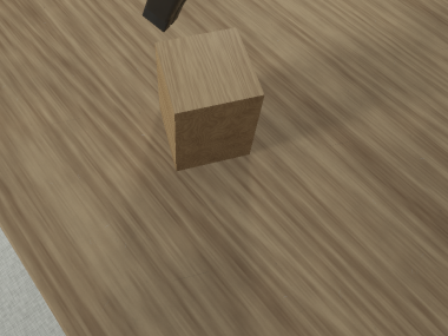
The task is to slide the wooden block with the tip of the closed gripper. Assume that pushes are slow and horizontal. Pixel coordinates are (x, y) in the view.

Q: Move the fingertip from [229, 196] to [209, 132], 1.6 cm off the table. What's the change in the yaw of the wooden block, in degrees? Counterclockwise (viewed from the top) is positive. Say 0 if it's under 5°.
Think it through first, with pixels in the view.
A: In the view, it goes mostly up.
The center of mass is at [205, 102]. Projected to the push's height, it's at [203, 121].
The push's line passes through the center of mass.
Pushing up, through the center of mass, slides it with almost no turn.
Answer: 0
